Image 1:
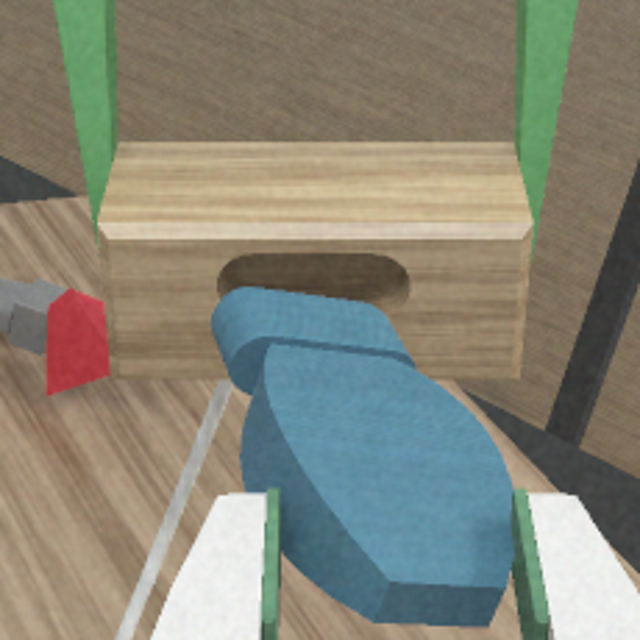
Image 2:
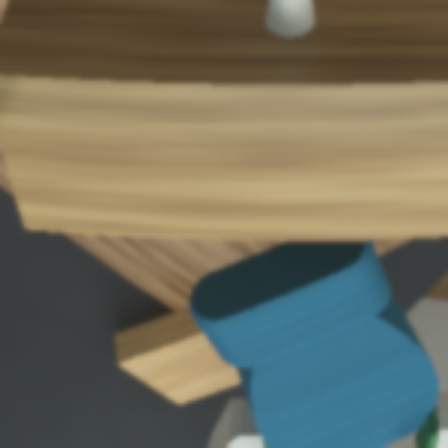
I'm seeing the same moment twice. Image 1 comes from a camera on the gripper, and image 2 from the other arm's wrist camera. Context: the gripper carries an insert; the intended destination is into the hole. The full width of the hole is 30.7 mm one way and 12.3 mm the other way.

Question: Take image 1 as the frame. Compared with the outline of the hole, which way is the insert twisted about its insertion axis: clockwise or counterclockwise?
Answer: It's twisted clockwise.
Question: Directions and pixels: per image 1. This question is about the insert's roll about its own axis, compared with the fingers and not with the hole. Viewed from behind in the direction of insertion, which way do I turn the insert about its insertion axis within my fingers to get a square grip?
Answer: Anticlockwise
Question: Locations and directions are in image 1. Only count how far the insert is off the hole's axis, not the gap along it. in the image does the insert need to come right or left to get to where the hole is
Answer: right
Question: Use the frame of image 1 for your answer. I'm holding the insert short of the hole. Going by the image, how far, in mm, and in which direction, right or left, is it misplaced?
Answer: 2.0 mm, left
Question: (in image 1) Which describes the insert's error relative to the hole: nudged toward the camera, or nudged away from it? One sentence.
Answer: It's nudged toward the camera.
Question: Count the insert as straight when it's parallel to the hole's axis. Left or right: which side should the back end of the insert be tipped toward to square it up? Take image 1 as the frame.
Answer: Left
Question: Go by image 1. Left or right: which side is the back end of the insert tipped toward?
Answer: Right
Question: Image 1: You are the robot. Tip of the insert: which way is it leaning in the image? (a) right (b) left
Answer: b
